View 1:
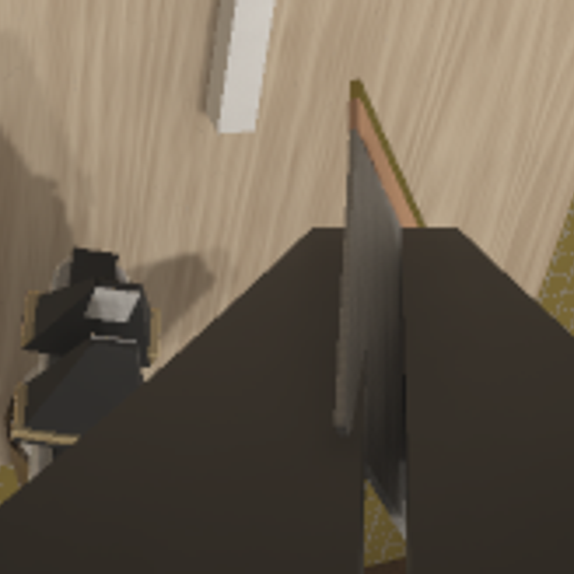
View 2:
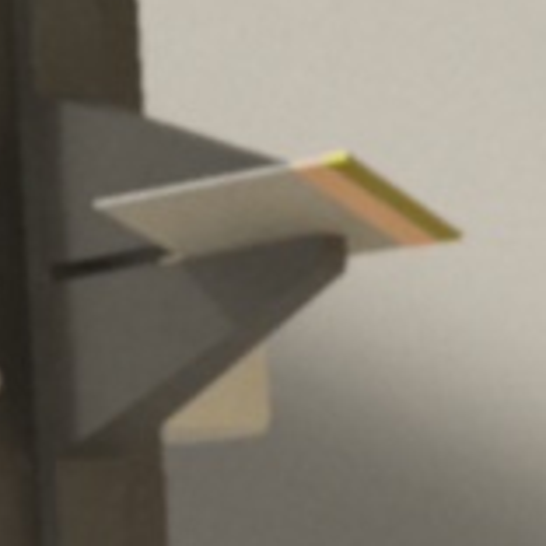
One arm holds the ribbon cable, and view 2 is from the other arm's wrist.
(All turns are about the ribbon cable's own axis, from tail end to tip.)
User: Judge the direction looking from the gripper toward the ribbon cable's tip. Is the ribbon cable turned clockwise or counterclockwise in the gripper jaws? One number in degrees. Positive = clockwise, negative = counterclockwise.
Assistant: -20
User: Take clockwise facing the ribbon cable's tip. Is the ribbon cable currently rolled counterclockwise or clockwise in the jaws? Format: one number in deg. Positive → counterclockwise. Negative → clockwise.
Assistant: -20
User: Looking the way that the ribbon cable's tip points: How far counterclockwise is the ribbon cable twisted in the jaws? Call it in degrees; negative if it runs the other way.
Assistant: 20
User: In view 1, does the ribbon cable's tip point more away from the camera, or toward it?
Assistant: away
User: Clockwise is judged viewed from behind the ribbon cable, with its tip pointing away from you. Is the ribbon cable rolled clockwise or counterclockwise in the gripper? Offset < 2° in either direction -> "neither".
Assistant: counterclockwise
